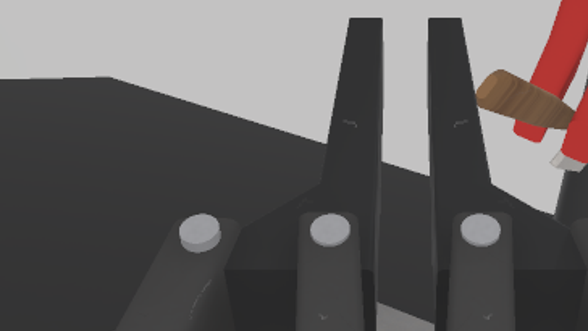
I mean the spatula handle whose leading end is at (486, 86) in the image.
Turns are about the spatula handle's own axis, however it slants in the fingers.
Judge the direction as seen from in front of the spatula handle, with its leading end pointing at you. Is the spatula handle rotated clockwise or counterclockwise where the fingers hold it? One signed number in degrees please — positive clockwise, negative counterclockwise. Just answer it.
16
